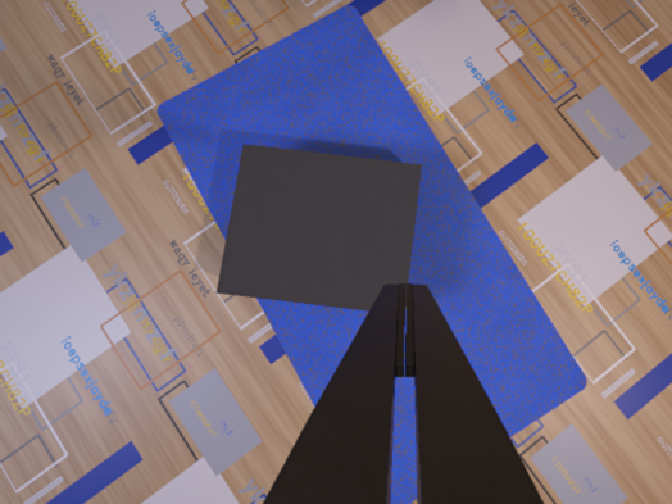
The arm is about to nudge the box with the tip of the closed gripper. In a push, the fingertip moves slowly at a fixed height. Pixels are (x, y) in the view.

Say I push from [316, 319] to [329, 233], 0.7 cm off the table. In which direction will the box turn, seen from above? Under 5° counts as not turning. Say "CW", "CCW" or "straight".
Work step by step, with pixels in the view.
In the view, it goes mostly up.
The center of mass is at [327, 230]. Projected to the push's height, it's at [331, 231].
The push's line passes through the center of mass.
Pushing up, through the center of mass, slides it with almost no turn.
Answer: straight
